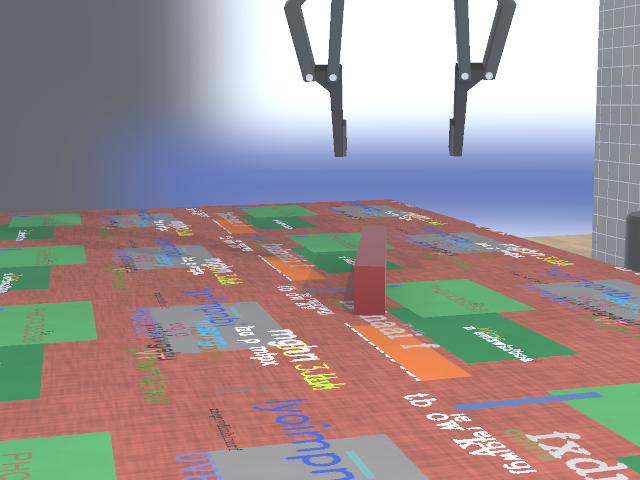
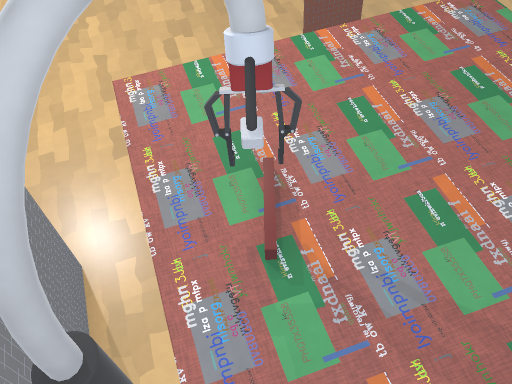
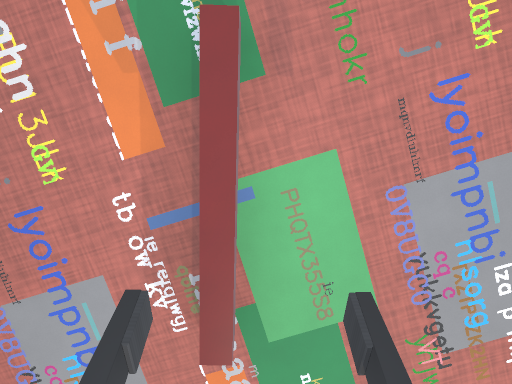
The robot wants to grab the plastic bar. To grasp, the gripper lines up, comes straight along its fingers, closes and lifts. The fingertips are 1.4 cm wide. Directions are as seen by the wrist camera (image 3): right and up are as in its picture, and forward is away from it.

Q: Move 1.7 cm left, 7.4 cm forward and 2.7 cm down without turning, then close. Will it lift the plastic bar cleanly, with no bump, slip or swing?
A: Yes.
